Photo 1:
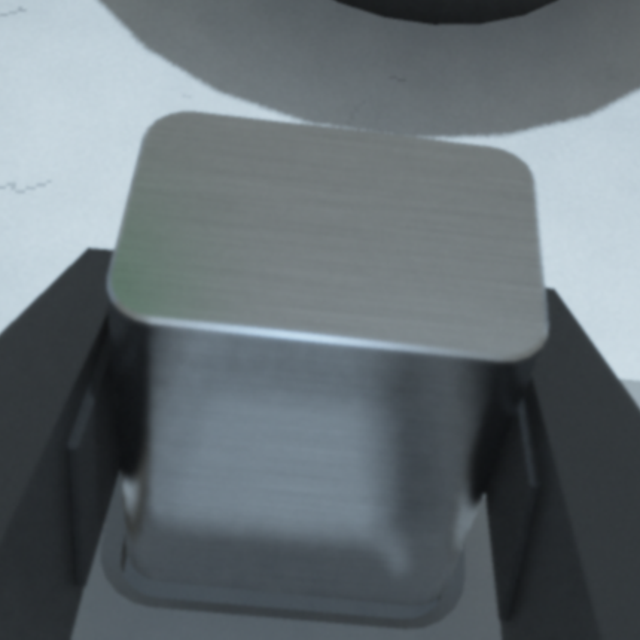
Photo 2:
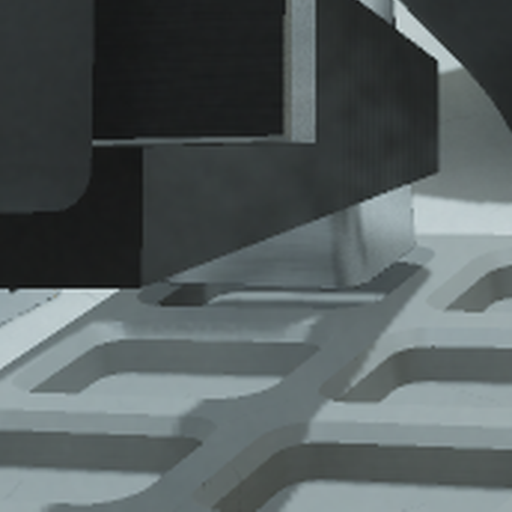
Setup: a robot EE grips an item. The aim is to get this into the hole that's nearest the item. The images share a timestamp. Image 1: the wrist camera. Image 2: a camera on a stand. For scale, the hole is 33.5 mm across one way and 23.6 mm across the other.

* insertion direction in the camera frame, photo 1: [-0.09, 0.64, 0.76]
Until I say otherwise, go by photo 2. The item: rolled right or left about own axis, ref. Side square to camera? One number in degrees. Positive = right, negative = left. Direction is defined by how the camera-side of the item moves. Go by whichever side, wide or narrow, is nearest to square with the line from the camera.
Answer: -27
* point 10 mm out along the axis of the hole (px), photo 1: (295, 445)
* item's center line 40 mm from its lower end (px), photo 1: (334, 234)
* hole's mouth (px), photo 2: (286, 275)
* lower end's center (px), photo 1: (295, 493)
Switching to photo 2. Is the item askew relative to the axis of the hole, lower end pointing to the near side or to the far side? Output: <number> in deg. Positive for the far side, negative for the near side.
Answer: 0
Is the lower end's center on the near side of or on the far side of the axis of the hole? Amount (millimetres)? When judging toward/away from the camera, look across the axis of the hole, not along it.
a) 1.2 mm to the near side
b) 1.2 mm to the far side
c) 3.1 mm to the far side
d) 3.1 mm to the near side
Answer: a
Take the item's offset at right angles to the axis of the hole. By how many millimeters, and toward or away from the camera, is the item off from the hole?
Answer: 1.2 mm toward the camera.
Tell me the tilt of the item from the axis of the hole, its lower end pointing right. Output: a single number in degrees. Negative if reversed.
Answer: -1
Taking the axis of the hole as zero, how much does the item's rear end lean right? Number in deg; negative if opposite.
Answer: +1
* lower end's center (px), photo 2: (284, 262)
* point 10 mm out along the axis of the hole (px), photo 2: (278, 204)
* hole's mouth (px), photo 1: (290, 495)
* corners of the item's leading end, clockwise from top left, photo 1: (157, 389), (448, 419), (449, 611), (120, 579)
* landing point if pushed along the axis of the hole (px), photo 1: (294, 504)
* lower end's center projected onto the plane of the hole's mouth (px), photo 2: (286, 277)
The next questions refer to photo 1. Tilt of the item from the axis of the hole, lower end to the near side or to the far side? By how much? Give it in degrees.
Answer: near side, 1 deg
